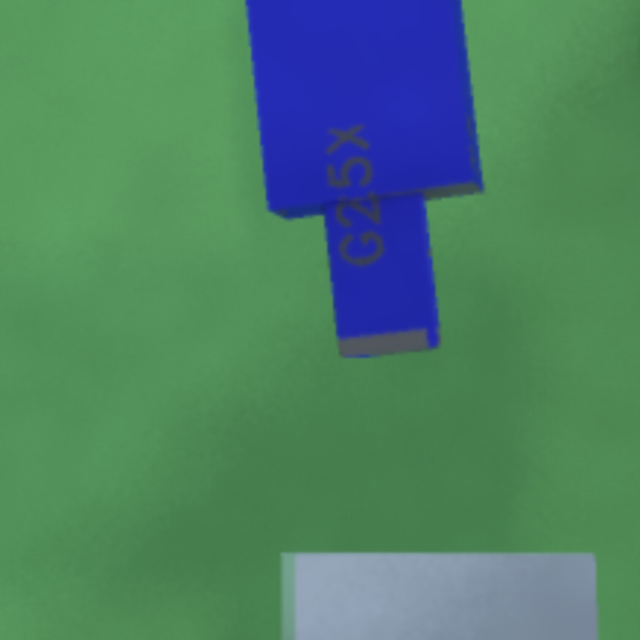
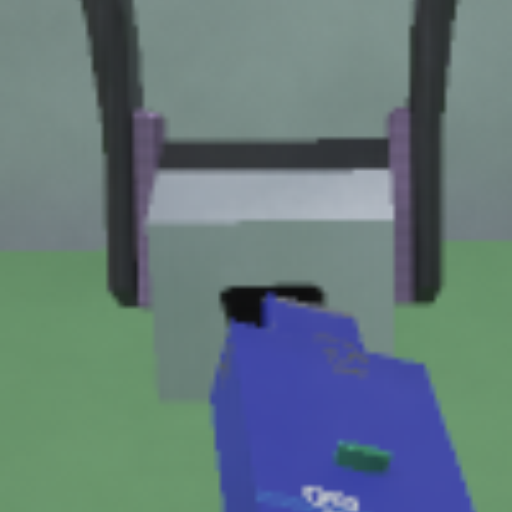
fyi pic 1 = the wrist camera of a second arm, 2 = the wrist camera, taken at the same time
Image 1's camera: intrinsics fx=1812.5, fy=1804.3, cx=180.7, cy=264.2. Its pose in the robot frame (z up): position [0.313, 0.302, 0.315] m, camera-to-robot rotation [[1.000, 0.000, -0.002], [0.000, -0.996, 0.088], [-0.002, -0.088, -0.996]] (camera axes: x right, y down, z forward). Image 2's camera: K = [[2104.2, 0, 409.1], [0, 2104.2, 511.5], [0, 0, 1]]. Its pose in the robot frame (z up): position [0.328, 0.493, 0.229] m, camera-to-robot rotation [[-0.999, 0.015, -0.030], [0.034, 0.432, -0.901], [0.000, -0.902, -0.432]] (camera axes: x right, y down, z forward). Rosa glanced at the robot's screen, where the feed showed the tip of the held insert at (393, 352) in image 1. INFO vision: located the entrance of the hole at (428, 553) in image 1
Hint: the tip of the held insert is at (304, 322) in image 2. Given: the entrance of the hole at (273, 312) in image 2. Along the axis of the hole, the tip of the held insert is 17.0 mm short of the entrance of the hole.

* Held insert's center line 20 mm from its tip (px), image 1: (368, 124)
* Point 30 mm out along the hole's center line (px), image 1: (421, 217)
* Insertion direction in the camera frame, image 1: [0.00, 0.99, -0.15]
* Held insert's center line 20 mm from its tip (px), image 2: (324, 411)
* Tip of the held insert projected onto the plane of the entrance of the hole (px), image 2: (306, 253)
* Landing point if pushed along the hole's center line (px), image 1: (397, 553)

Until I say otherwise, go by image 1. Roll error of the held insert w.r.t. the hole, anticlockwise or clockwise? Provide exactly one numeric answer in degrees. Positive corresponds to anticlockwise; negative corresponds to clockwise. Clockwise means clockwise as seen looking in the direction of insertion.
-17

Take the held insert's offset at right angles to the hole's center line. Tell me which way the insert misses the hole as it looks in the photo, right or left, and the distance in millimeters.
Left, 3 millimeters

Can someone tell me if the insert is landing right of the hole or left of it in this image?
It's landing left of it.

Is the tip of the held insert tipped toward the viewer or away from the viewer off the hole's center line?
Away

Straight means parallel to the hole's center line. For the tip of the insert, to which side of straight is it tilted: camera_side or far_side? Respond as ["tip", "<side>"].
["tip", "far_side"]

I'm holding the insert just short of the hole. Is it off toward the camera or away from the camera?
It's off toward the camera.

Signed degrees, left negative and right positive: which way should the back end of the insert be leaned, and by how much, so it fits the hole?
+5°

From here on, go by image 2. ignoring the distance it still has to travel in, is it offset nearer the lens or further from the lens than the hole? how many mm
nearer the lens, 7 mm

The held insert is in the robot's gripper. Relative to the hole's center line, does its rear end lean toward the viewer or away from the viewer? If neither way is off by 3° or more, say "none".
none

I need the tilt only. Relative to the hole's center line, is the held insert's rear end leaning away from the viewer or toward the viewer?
Toward

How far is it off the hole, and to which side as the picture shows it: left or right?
3 mm to the right

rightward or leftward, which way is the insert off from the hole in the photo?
rightward
